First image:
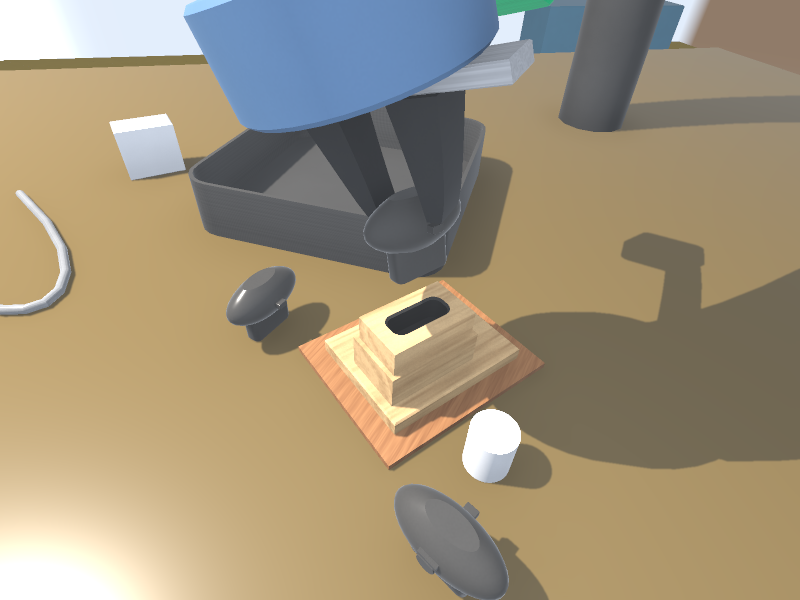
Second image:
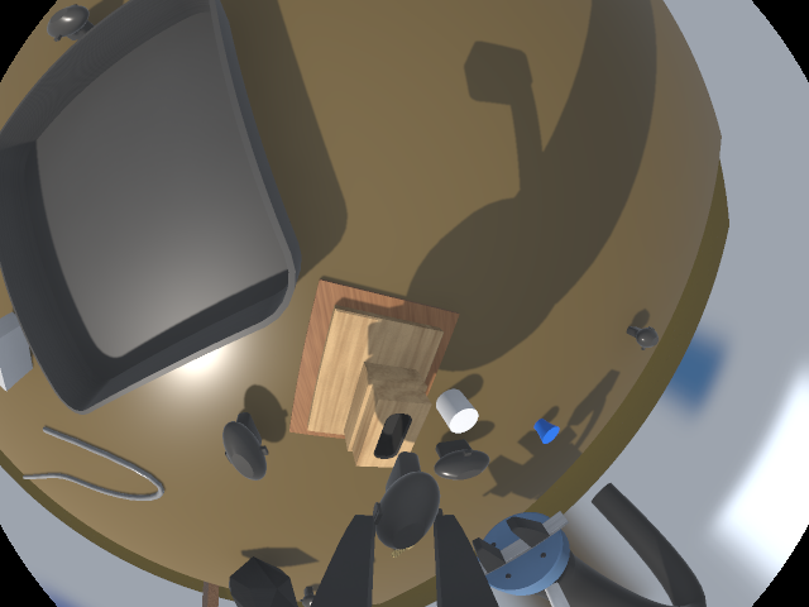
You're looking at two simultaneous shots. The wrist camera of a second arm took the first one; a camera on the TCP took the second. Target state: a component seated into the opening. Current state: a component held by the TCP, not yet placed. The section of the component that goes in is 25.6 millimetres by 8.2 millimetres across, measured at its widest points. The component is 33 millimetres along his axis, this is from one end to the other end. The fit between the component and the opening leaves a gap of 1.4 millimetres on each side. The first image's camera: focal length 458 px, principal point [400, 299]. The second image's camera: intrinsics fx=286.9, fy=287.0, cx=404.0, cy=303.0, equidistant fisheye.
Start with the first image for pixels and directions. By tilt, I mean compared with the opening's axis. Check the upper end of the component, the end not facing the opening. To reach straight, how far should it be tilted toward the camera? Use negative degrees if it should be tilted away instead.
9°

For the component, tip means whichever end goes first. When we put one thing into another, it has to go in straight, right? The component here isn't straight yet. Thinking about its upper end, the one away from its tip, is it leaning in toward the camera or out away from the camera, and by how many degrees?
Out away from the camera, 9 degrees.

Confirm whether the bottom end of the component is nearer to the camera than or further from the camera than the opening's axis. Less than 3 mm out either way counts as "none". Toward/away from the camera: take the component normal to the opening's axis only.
none

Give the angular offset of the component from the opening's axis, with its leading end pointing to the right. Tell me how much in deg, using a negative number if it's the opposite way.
9

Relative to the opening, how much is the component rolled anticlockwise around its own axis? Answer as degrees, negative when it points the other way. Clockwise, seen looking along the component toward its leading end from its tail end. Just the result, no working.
2

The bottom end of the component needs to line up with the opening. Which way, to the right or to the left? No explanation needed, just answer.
right

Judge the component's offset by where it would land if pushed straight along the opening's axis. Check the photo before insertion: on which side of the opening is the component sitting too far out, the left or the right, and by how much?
The left, 1 mm

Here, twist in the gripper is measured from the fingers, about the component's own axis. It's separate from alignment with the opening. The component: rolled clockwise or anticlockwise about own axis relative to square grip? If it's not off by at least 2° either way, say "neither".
clockwise

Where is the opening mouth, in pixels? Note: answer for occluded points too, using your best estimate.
[418, 314]

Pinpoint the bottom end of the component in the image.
[418, 270]

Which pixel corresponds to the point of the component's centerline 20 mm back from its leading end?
[414, 224]

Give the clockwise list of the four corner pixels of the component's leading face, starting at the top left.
[388, 278], [435, 257], [447, 263], [400, 285]

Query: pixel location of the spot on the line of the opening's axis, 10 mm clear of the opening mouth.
[419, 297]

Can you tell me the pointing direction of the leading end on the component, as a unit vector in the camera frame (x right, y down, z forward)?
[0.10, 0.84, 0.53]

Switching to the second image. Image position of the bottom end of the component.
[401, 471]

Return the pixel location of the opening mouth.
[392, 437]

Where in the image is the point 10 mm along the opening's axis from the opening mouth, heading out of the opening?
[398, 452]

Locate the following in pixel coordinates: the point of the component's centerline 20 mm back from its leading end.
[405, 509]

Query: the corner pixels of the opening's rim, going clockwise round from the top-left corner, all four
[390, 414], [412, 416], [394, 457], [373, 457]

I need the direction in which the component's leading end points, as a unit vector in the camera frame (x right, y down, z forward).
[-0.08, -0.26, 0.96]

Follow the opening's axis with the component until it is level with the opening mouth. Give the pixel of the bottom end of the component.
[387, 436]

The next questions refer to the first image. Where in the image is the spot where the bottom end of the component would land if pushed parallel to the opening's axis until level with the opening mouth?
[415, 311]

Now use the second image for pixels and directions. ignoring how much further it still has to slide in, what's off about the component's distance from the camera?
it's too close

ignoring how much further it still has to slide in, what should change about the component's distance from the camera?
make it farther
